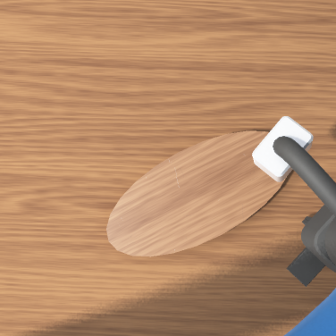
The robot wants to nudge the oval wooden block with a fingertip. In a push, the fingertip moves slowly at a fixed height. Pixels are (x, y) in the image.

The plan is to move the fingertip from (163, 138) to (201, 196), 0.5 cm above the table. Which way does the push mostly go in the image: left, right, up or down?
down

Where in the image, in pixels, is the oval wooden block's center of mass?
(199, 193)

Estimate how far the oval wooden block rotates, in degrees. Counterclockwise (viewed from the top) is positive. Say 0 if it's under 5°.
0
